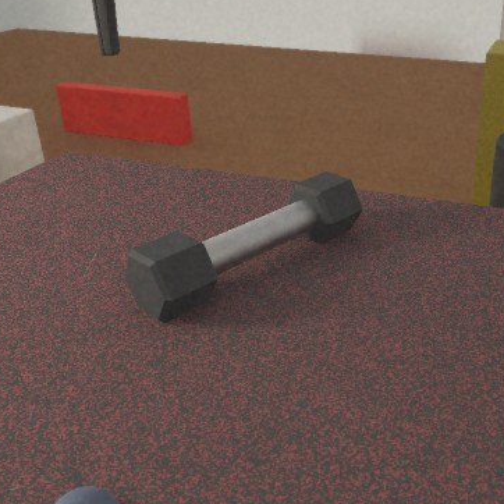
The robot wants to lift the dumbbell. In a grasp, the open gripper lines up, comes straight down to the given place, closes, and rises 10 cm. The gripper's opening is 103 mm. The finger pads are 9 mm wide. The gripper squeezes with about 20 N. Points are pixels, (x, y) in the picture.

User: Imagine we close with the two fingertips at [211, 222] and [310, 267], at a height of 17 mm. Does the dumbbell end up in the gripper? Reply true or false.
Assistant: true
